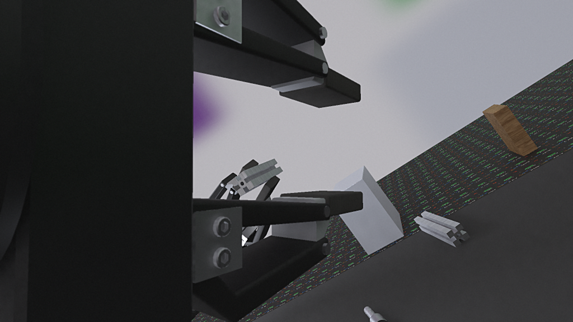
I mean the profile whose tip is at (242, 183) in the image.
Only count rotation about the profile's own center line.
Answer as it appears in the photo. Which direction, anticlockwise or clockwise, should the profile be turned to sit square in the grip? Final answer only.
Anticlockwise
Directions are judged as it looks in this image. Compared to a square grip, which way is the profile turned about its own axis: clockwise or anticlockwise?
Clockwise
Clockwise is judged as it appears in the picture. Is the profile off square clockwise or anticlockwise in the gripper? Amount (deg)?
Clockwise, 19.4°
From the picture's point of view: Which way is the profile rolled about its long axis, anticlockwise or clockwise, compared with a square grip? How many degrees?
Clockwise, 19.4°
